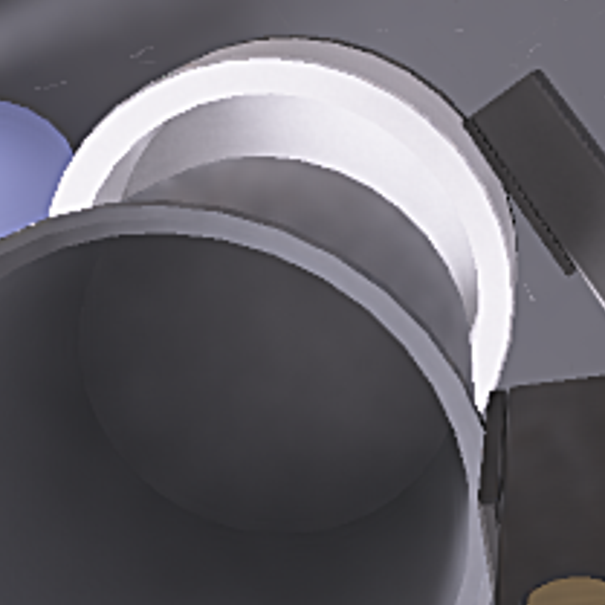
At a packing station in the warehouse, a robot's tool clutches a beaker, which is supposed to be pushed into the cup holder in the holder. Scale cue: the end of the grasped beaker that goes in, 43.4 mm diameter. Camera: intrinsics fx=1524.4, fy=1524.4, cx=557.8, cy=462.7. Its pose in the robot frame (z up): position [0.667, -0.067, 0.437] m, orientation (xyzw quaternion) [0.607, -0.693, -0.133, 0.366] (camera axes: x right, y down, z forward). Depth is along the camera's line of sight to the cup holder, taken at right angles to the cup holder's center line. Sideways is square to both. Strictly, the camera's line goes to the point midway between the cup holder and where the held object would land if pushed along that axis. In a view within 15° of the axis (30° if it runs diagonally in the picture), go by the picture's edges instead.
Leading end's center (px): (272, 356)
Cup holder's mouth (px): (278, 297)
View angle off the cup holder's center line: 18 degrees
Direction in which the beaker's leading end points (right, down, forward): [-0.01, -0.36, 0.93]
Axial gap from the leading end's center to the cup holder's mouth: 24.4 mm
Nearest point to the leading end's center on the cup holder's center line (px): (242, 356)
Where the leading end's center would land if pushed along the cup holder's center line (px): (305, 297)
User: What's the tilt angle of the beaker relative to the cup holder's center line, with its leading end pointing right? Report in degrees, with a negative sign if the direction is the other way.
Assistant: 0
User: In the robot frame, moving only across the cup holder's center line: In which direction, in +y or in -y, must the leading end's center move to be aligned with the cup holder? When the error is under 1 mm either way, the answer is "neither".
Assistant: +y
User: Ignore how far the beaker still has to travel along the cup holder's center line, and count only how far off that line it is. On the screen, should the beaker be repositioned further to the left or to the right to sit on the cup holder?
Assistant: It should be repositioned further to the left.
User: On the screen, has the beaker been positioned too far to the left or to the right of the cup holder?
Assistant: It has been positioned too far to the right.
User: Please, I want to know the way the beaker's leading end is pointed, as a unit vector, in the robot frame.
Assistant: [-0.35, -0.32, -0.88]
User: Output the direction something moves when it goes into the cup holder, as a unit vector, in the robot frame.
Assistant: [-0.35, -0.32, -0.88]
